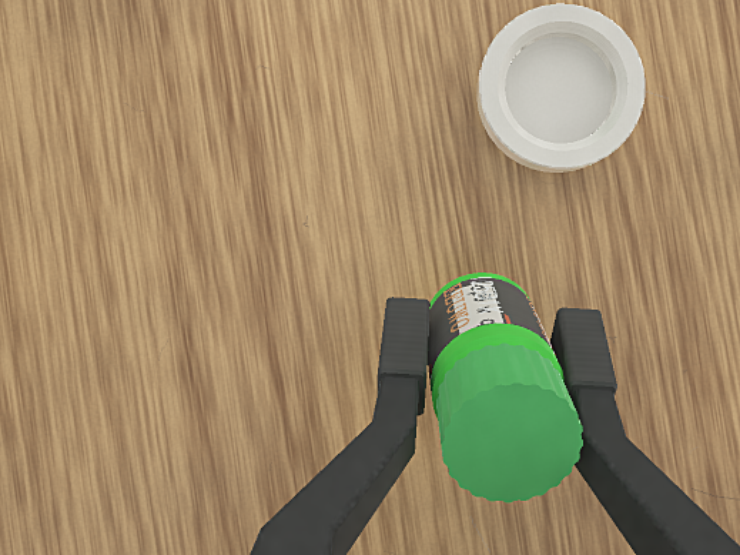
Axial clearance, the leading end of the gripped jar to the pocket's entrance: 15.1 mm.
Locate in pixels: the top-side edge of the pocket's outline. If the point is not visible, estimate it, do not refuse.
[562, 29]
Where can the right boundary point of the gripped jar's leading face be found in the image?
[523, 318]
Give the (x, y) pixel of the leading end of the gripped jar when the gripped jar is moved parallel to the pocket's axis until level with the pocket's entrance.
[473, 312]
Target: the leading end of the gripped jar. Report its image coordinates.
[478, 319]
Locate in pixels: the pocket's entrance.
[562, 85]
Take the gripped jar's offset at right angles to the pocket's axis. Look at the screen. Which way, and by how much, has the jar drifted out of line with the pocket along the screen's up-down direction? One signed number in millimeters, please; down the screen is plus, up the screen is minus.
+53.6 mm
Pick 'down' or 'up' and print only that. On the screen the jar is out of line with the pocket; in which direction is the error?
down
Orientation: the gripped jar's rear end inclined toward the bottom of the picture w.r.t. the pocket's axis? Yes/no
yes
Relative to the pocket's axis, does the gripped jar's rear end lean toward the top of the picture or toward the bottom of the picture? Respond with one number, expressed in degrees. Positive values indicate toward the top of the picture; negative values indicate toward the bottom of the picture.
-21
